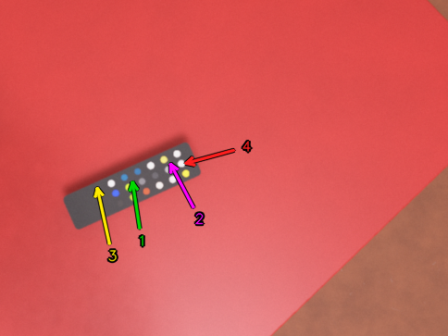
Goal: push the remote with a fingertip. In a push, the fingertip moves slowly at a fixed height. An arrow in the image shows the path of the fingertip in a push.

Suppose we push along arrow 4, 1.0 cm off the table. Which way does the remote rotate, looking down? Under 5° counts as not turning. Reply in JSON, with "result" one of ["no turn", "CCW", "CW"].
{"result": "no turn"}
